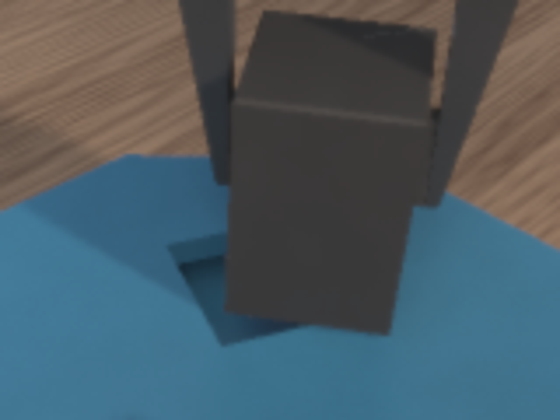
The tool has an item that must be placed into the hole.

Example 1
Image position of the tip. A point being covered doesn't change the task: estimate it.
(316, 273)
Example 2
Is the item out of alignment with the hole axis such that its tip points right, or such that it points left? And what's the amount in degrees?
left, 1°
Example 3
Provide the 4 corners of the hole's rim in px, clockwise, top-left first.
(165, 244), (314, 213), (385, 307), (221, 347)
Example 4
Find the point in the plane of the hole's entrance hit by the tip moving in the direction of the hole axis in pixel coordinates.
(315, 282)
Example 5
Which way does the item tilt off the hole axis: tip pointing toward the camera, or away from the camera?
away
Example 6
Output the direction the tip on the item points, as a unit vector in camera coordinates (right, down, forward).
[-0.01, 0.72, 0.70]
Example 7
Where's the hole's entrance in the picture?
(271, 275)
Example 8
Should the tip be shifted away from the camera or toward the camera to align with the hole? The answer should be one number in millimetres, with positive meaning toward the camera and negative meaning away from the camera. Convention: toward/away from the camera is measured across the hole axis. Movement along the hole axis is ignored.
-1.5
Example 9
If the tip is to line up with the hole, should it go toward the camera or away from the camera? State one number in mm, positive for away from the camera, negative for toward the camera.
1.5
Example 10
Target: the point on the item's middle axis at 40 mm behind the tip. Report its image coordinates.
(338, 81)
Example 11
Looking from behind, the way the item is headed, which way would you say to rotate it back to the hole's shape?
Counterclockwise.
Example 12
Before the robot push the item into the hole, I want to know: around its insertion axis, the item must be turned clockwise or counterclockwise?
Counterclockwise
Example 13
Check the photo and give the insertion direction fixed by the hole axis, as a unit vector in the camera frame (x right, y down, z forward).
[0.00, 0.76, 0.65]
